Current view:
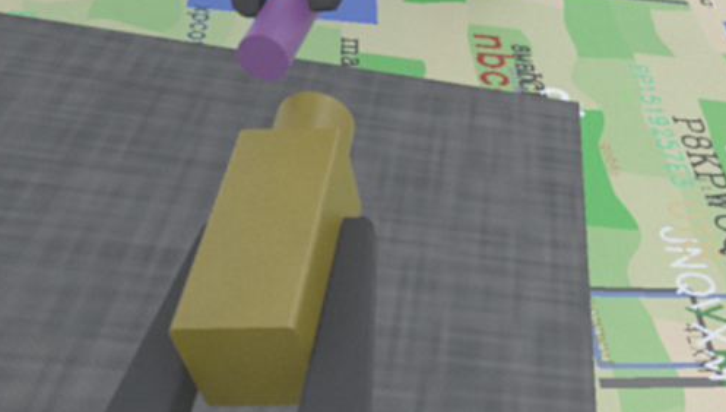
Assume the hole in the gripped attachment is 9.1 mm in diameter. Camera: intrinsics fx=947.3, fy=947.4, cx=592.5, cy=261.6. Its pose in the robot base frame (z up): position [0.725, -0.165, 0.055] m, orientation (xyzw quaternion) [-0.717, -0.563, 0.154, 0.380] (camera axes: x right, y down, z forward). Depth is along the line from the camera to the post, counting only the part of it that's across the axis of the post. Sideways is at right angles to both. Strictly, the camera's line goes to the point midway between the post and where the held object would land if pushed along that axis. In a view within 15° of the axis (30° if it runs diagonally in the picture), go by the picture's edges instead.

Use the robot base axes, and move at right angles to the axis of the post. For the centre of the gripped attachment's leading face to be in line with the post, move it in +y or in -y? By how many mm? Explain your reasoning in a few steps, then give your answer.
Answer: Move right ≈ -12.0 mm, along [0.35, 0.86, -0.38]
Move away from the camera ≈ -3.6 mm, along [-0.13, -0.36, -0.92]
y: -12.0 × 0.86 + -3.6 × -0.36 = -9.0 mm
=> -y, 9.0 mm
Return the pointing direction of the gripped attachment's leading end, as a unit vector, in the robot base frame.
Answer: [-0.96, 0.28, 0.07]
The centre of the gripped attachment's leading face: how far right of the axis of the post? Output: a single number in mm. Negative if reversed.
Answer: 12.0
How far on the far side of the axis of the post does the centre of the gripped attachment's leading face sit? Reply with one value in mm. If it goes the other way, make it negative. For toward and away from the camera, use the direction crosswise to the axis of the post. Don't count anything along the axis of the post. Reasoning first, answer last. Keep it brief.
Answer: Leading end at [316, 121], post at [262, 58]
Gap along the axis ≈ 3.2 mm
Pushed straight on, it lands at [321, 110]
Its miss has a component of 17.5 px away from the camera
Scale that way ≈ 4.86 px/mm
Offset = 17.5 / 4.86 = 3.6 mm
=> 3.6
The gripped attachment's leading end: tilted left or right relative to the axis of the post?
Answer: Left
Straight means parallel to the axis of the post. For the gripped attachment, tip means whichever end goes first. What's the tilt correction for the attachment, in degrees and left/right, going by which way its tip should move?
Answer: 7° right
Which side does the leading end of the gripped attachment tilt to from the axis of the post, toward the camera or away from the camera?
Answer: Toward
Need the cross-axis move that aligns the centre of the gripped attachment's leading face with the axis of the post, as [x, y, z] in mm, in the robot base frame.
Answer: [-3.7, -9.0, 7.9]
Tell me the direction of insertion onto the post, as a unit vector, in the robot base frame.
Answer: [-0.93, 0.37, -0.01]
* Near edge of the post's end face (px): [272, 39]
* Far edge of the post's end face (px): [253, 76]
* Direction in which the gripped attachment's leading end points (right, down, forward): [-0.03, -0.73, 0.68]
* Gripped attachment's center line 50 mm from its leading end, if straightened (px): [213, 336]
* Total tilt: 7°
